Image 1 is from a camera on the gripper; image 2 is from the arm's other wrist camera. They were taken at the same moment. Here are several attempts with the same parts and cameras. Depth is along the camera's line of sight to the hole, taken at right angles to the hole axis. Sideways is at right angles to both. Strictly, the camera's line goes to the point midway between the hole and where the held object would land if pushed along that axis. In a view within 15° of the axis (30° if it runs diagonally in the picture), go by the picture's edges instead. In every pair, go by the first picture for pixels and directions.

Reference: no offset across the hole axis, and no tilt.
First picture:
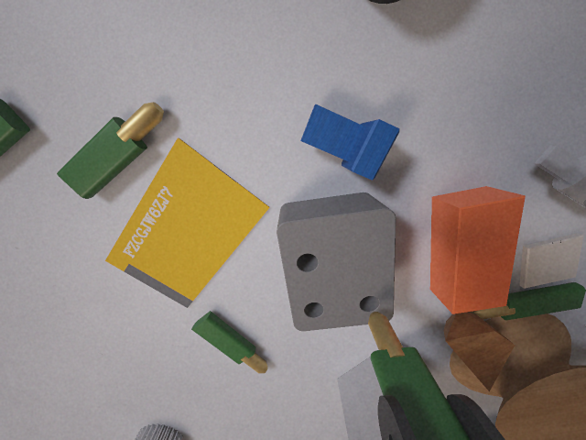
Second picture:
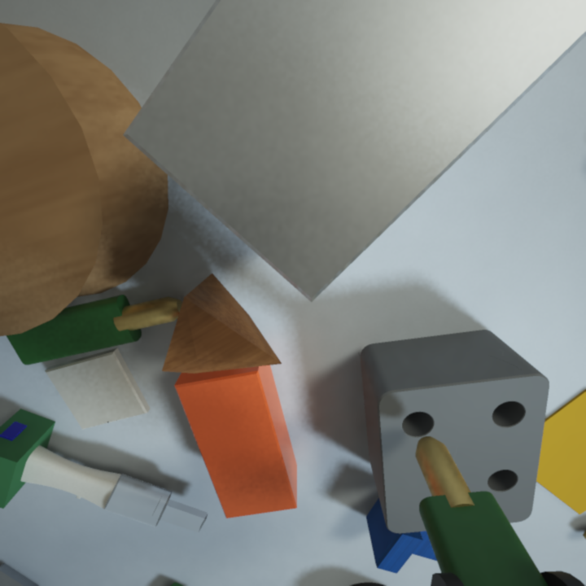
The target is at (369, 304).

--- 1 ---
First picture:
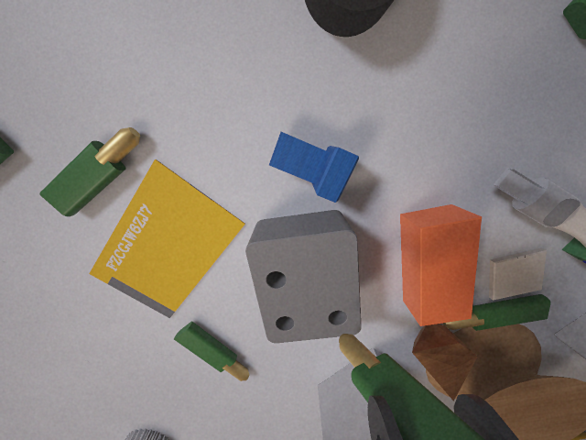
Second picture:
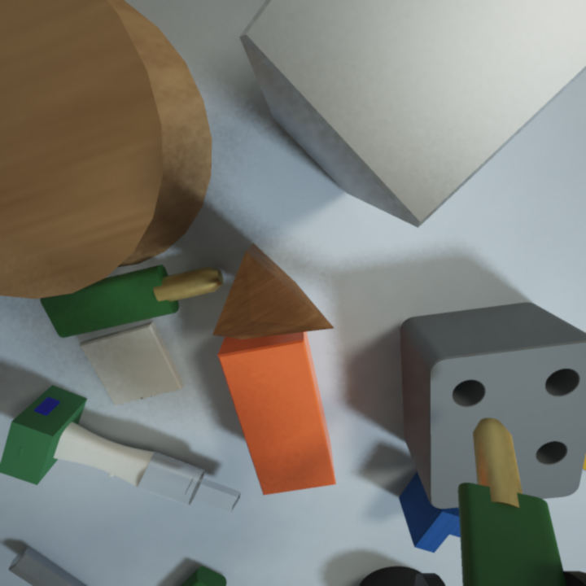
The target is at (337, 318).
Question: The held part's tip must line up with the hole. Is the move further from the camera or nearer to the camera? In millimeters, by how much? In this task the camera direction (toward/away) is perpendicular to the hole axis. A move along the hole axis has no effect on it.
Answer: 0.2 mm further
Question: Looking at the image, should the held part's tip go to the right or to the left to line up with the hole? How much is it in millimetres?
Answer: 0.3 mm left
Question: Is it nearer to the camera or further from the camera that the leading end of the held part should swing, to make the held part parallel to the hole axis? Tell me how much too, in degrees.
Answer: 13° nearer
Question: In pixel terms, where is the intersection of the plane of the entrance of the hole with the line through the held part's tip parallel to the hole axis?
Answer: (338, 317)
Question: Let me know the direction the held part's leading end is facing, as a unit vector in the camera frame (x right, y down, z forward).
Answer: [-0.30, -0.04, 0.95]

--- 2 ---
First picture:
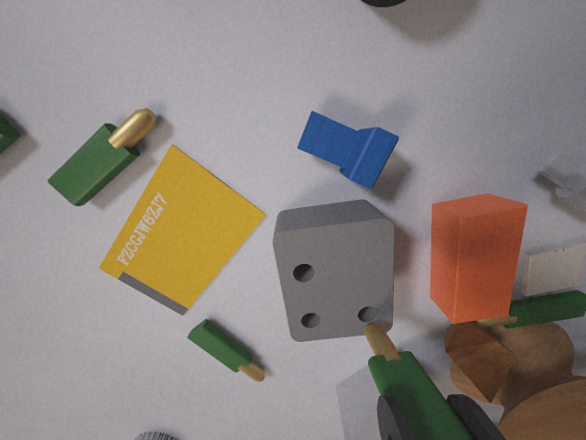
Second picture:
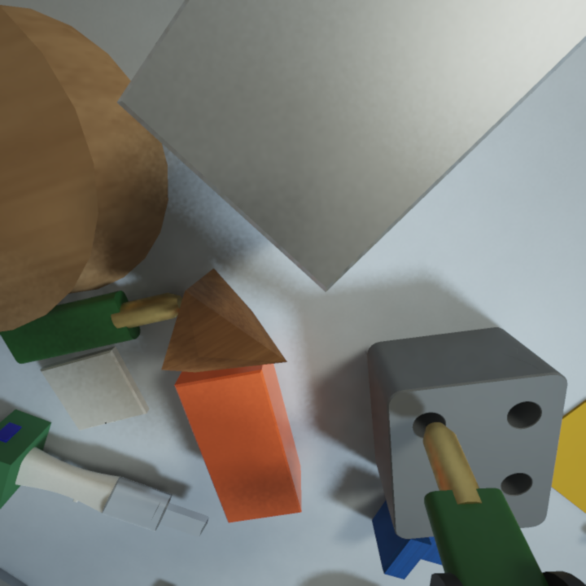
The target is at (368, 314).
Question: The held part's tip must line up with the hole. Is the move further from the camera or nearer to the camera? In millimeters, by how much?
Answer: 2.8 mm nearer
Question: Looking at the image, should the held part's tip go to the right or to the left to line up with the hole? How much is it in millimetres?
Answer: 0.9 mm right
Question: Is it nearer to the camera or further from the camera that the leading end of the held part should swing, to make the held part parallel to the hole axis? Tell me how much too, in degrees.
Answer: 9° nearer
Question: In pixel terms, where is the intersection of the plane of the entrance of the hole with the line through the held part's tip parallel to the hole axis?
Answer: (368, 319)
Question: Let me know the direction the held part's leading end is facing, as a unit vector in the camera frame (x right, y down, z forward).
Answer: [-0.02, -0.18, 0.98]

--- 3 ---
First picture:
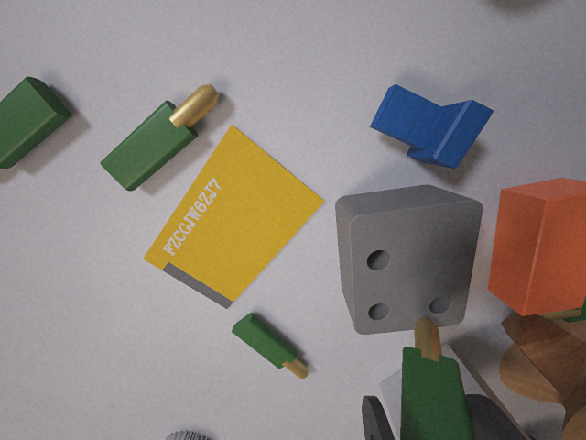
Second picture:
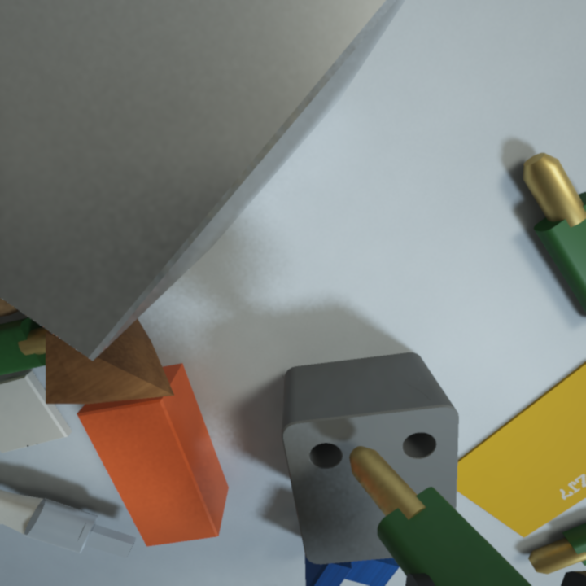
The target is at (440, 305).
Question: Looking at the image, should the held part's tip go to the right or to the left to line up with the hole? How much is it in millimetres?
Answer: 9.3 mm right
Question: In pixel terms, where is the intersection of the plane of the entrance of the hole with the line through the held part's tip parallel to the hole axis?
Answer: (419, 314)
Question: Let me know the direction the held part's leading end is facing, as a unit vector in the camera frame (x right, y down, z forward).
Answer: [0.46, -0.31, 0.83]
